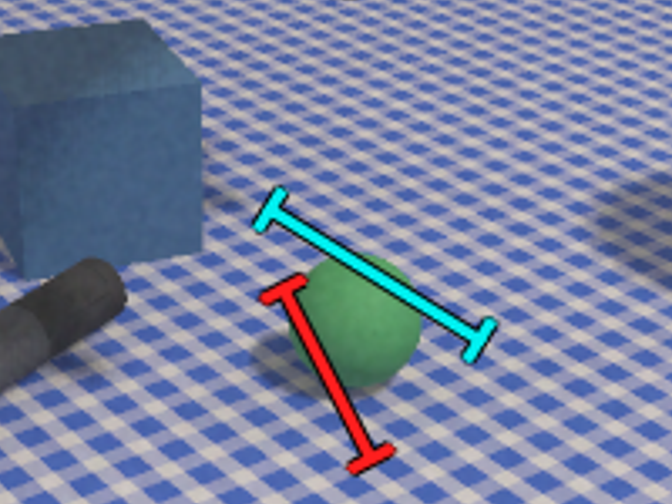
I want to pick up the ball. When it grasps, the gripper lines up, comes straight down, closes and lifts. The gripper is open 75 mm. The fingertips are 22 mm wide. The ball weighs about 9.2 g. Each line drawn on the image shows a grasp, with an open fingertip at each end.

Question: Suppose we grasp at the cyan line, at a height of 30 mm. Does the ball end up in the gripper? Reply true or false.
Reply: false
